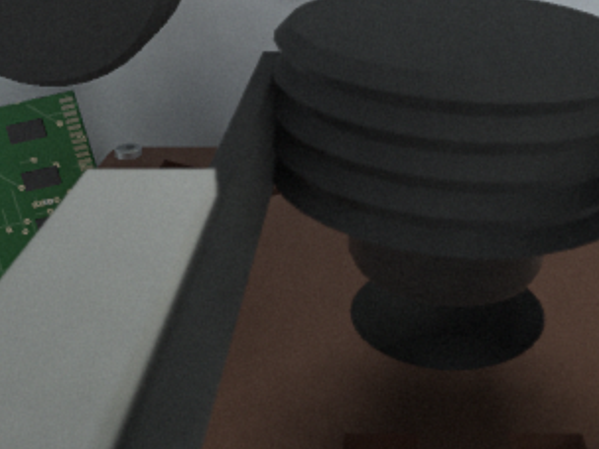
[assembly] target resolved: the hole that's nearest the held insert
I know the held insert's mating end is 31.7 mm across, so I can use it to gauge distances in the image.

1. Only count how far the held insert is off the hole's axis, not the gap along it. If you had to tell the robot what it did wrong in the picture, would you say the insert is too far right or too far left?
I'd say it's too far left.

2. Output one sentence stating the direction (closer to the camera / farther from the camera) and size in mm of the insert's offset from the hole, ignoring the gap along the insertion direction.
The insert is 4.6 mm closer to the camera.

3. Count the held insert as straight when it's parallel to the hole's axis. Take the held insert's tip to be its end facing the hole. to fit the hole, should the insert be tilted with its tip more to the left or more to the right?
right

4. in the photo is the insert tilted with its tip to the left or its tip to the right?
left
